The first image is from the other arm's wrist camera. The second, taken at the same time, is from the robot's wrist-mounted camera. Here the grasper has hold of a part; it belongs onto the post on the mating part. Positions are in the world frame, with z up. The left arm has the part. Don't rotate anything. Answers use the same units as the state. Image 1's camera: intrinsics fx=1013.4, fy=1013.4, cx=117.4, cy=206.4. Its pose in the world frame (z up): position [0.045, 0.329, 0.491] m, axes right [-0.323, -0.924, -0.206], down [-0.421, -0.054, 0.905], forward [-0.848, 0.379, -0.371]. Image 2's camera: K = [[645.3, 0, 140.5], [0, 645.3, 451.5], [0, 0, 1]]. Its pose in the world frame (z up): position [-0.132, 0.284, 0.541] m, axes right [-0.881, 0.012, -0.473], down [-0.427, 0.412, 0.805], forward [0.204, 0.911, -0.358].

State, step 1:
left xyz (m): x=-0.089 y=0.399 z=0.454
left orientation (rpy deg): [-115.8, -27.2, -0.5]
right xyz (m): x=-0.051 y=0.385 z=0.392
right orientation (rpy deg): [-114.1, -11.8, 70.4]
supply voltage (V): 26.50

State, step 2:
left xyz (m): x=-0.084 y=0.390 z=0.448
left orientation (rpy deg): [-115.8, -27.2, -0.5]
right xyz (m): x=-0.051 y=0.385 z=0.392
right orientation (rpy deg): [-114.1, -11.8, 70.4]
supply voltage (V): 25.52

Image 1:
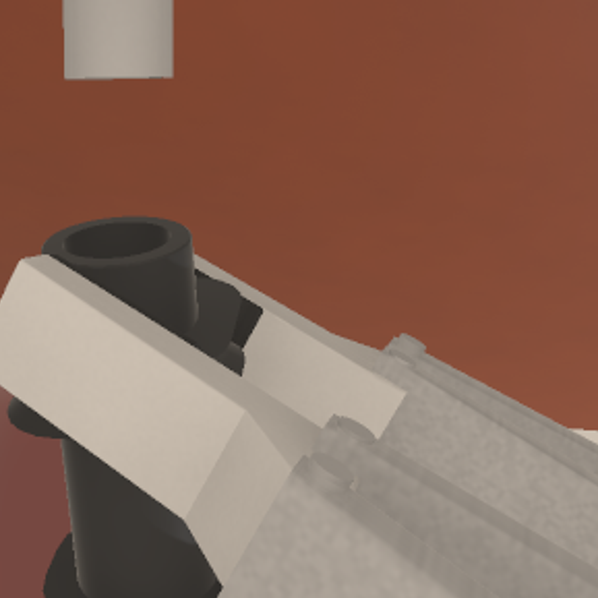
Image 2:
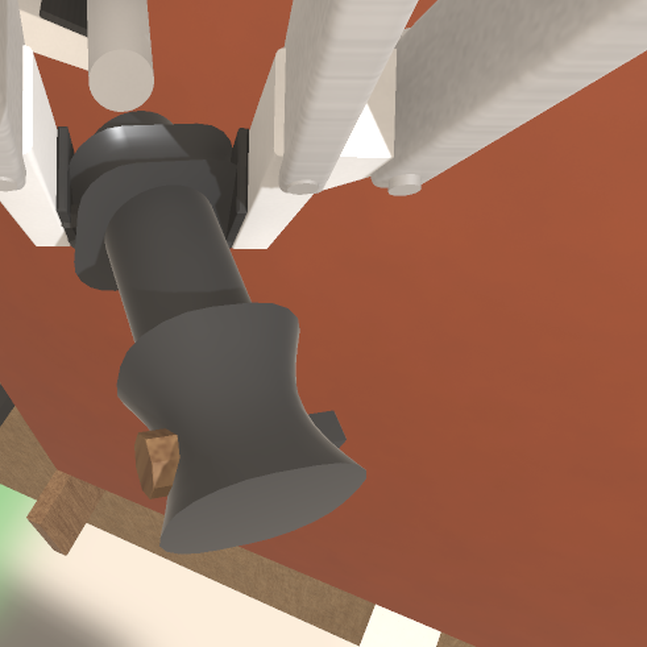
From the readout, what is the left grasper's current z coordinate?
0.448
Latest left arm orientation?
[-115.8, -27.2, -0.5]
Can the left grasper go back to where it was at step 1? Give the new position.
x=-0.089 y=0.399 z=0.454
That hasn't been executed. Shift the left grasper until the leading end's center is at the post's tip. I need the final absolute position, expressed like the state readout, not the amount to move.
x=-0.071 y=0.389 z=0.430
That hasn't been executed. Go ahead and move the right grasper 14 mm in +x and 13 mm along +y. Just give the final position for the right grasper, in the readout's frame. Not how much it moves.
x=-0.037 y=0.398 z=0.392
